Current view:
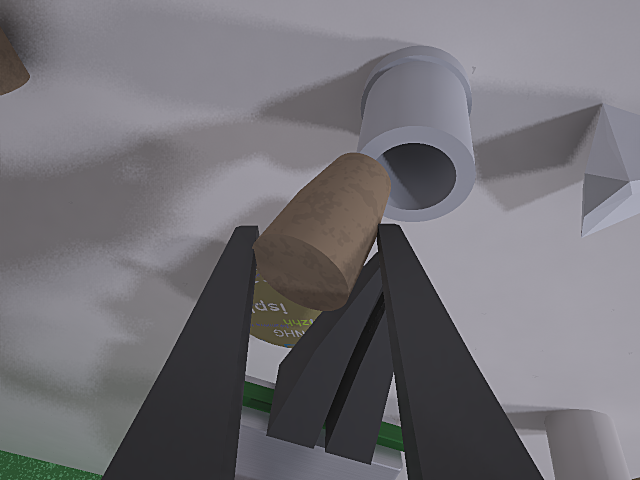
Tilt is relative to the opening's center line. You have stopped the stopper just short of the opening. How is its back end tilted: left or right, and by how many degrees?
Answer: Left, 16°

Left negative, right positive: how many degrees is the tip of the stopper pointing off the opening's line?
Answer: 16°

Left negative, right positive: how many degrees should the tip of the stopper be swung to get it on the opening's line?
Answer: -16°

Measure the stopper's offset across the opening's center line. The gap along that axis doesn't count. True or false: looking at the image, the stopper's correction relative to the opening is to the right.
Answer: True
